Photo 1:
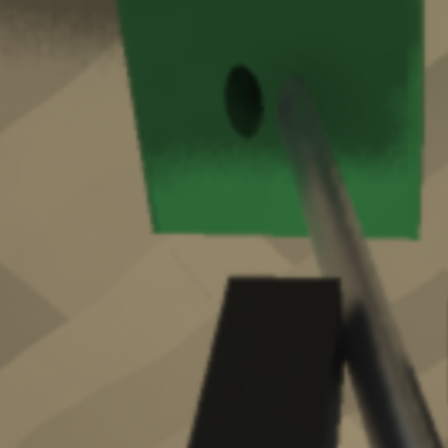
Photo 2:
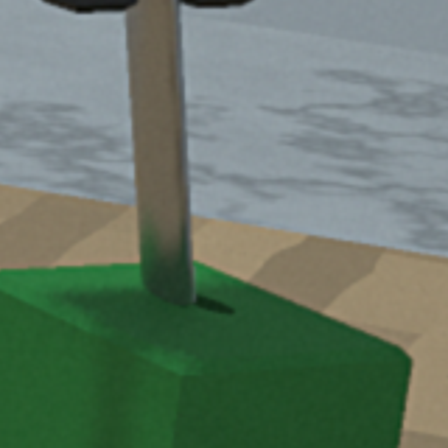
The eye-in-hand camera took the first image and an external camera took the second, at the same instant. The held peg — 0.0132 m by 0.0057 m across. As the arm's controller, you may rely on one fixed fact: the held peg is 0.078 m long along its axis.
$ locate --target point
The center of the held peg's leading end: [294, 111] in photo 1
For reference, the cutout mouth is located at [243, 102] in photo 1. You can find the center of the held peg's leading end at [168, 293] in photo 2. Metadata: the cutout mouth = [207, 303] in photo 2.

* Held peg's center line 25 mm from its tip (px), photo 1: [322, 197]
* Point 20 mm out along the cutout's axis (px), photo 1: [216, 182]
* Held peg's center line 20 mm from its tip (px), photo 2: [161, 183]
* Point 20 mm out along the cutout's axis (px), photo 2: [223, 185]
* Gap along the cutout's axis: 2.2 mm
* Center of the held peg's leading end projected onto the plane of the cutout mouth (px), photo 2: [166, 306]
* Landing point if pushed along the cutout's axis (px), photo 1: [296, 103]
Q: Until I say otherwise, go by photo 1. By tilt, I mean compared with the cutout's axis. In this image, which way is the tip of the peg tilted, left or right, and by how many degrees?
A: Left, 14.1 degrees
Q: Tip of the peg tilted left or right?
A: Left
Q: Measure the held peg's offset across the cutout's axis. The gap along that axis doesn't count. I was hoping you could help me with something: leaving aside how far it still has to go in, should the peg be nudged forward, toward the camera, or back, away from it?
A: back
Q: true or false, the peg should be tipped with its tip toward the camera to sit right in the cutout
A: true
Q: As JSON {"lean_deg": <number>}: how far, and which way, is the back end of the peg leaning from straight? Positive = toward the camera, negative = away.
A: {"lean_deg": 11.2}
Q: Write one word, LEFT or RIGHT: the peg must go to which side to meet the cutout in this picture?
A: LEFT
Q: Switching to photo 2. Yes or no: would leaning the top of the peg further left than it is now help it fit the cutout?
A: no
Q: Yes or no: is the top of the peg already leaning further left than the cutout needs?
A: yes
